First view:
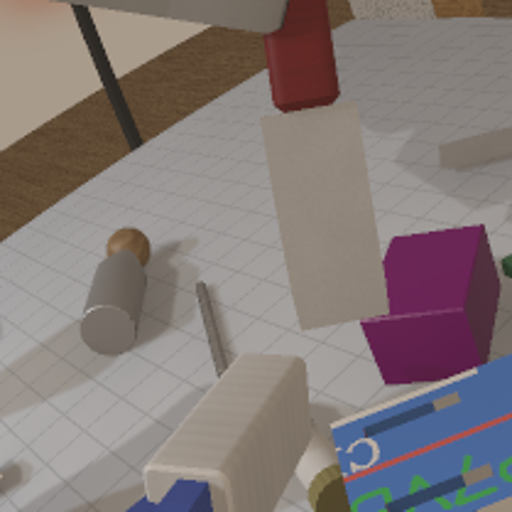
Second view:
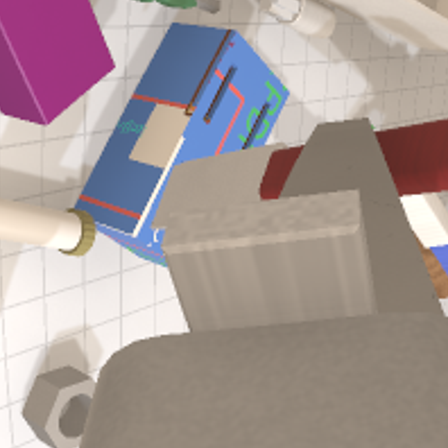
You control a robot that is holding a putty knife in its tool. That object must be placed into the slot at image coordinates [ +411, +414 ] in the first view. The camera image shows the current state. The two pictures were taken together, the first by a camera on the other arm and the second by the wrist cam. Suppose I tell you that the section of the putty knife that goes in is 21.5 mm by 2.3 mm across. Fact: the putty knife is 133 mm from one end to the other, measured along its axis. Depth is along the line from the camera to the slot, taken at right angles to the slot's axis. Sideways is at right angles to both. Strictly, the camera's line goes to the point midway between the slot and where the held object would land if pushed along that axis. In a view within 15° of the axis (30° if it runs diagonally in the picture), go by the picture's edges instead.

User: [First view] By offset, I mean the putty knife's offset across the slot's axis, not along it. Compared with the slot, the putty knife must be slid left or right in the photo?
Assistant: Right

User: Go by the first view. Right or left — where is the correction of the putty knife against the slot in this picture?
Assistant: Right

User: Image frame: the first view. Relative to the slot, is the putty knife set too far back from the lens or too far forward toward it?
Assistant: Too far back from the lens, 19.7 mm.

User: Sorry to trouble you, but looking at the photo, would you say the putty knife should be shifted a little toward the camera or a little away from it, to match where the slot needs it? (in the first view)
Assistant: toward

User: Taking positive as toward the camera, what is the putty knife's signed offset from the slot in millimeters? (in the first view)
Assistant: -19.7 mm

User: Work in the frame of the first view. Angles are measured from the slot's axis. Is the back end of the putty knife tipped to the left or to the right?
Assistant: right

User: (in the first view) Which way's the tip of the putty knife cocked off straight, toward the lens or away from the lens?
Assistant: Toward

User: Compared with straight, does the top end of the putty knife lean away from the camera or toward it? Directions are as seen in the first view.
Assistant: away
